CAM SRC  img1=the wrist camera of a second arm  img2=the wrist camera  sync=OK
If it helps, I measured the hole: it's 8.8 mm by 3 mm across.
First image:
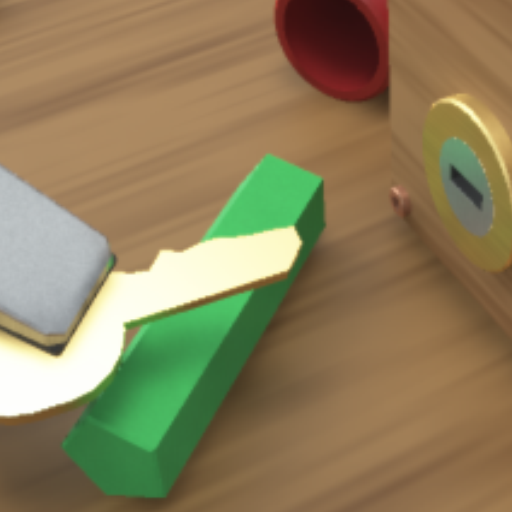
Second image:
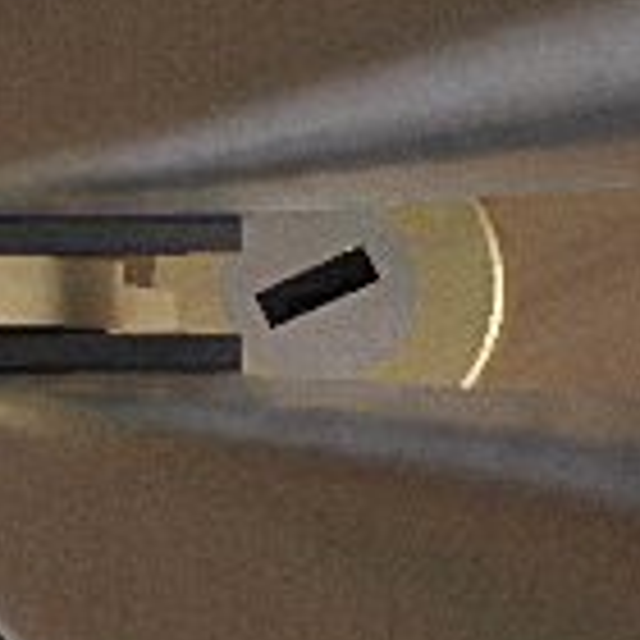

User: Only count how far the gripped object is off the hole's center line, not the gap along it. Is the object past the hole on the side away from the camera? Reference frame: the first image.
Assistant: No
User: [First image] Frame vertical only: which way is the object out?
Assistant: Toward the top
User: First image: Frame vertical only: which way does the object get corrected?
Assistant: Toward the bottom
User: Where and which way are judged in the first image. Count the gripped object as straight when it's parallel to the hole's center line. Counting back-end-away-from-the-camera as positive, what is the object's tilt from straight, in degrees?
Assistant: 2 degrees
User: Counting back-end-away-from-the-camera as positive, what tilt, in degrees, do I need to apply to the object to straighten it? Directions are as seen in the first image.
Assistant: -2 degrees
